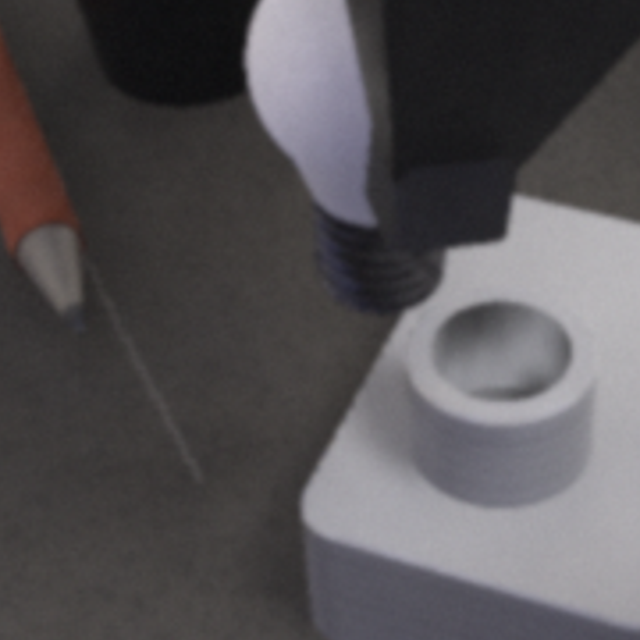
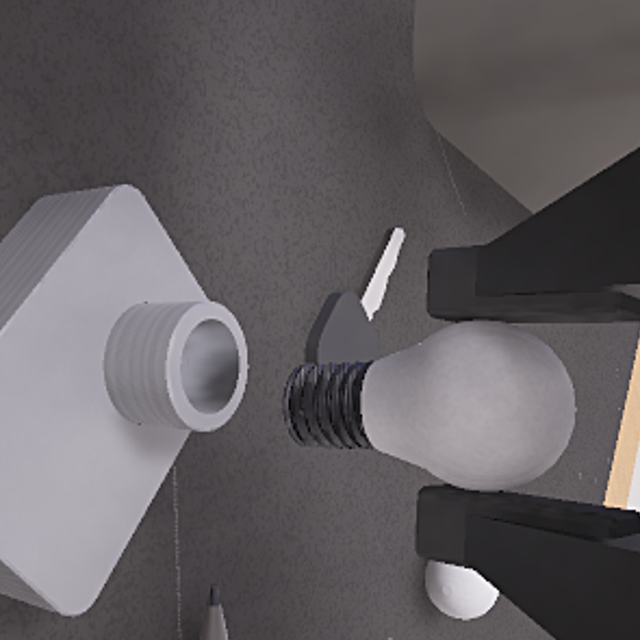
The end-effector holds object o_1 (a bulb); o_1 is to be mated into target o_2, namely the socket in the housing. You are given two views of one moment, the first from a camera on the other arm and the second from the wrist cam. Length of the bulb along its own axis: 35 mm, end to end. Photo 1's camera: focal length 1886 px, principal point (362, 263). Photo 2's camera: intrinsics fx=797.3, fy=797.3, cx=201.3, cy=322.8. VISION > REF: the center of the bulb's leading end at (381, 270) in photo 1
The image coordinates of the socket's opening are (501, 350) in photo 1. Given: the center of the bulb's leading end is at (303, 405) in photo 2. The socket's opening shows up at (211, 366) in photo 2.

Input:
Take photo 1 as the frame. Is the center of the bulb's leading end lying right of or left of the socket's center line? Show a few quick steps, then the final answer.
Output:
Leading end at (381, 270), socket at (501, 350)
Gap along the axis ≈ 9.1 mm
Pushed straight in, it lands at (384, 341)
Its miss has a component of 116.4 px left
Scale that way ≈ 10.67 px/mm
Offset = 116.4 / 10.67 = 10.9 mm
Answer: Left
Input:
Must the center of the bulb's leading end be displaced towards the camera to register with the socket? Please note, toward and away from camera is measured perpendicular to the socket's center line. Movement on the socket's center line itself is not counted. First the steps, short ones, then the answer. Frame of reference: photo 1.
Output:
Photo 1: leading end at (381, 270), socket at (501, 350)
Photo 2: leading end at (303, 405), socket at (211, 366)
Let g be the gap along the axis, d the offset away from photo 1's camera, and s the offset to the right in photo 1
s ≈ -10.9 mm
In photo 1 it looks 7.1 mm out along the axis: 0.7 g + 0.71 d + 0.03 s = 7.1
In photo 2 it looks 13.3 mm out along the axis: 0.79 g - 0.2 d - 0.59 s = 13.3
Solving: g = 9.1 mm, d = 1.5 mm
Answer: Yes
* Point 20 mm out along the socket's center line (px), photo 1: (503, 187)
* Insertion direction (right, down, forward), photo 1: [0.04, 0.73, 0.68]
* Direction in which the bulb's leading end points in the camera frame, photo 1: [0.03, 0.68, 0.73]
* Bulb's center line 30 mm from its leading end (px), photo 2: (523, 404)
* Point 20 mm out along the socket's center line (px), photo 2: (338, 372)
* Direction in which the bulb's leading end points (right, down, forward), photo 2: [-0.78, 0.07, 0.62]
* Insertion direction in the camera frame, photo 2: [-0.78, 0.00, 0.63]
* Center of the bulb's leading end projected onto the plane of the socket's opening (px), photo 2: (251, 401)
